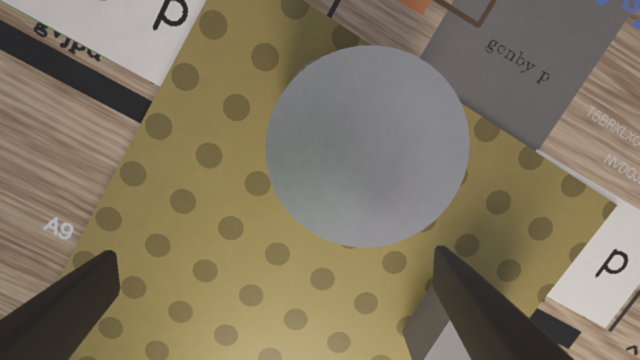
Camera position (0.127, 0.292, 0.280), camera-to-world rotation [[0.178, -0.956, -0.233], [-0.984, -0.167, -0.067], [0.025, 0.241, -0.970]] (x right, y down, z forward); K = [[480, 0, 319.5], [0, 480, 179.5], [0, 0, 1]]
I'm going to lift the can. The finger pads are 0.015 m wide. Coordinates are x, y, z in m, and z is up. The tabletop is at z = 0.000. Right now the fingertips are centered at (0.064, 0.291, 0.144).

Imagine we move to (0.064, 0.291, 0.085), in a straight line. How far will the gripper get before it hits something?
About 0.035 m

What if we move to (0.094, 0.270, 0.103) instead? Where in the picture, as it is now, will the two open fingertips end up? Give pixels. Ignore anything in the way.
(221, 160) and (476, 157)

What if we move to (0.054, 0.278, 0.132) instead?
(168, 289) and (453, 284)

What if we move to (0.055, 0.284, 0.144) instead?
(137, 300) and (447, 295)

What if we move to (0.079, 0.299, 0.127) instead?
(116, 203) and (406, 200)

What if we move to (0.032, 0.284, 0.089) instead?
(176, 287) and (398, 284)

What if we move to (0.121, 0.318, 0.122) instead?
(72, 62) and (374, 61)
